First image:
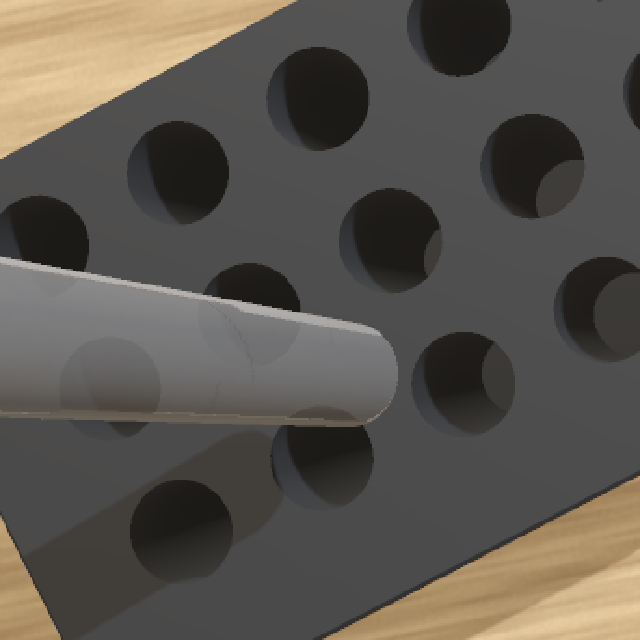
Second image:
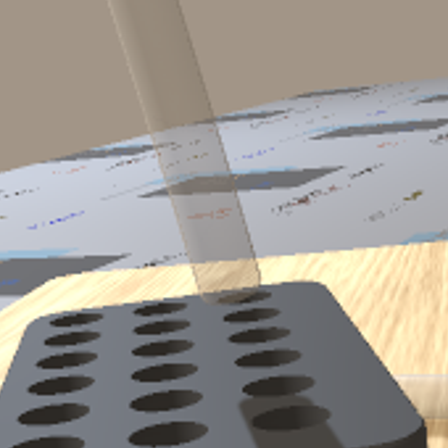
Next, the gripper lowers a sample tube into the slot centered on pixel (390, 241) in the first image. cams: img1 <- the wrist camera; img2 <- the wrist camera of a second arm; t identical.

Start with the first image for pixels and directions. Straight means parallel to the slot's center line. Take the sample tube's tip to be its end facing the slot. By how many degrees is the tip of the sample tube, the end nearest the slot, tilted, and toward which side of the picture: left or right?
11° to the right

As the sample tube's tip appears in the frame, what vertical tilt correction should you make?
Tip tilted up

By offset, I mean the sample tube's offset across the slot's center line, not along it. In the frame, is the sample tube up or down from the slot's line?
It's down from the line in the frame.

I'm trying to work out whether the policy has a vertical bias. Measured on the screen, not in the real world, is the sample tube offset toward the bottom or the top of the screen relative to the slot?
Bottom

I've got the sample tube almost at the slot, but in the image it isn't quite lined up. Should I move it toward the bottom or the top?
top
